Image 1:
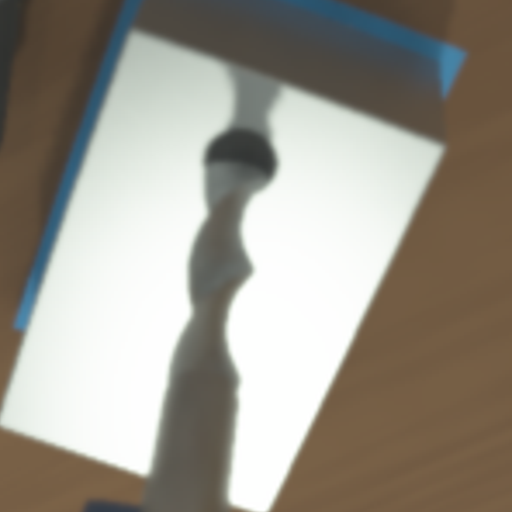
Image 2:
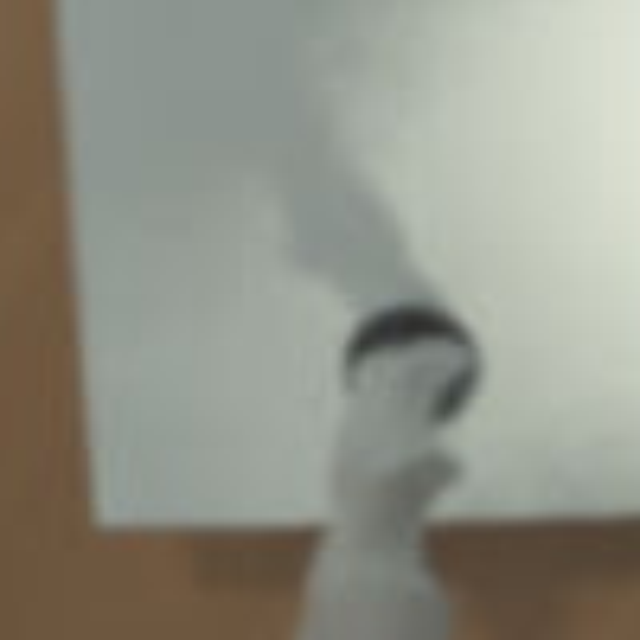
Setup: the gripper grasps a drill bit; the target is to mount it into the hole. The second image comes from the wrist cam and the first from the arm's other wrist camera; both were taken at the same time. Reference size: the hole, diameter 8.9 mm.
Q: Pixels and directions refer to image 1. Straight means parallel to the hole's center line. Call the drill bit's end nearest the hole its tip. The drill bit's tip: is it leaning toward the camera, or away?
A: toward

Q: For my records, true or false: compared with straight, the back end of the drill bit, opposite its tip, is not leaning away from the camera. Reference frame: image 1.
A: False

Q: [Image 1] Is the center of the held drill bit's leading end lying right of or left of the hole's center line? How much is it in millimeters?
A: 0 mm

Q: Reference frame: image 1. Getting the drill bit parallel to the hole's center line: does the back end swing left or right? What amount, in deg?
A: 1° left

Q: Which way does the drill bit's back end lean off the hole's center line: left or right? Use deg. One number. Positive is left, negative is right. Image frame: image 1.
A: -1
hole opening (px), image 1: (240,162)
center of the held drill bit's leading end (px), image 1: (236,175)
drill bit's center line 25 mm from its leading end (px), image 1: (218,290)
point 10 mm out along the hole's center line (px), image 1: (232,199)
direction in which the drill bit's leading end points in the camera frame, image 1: [0.02, -0.71, 0.71]
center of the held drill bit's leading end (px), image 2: (411,367)
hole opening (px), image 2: (411,369)
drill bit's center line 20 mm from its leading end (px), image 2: (396,478)
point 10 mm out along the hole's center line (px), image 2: (410,430)
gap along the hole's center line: 2 mm
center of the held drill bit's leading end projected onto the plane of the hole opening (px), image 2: (411,356)
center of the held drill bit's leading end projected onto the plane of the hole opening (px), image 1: (237,168)
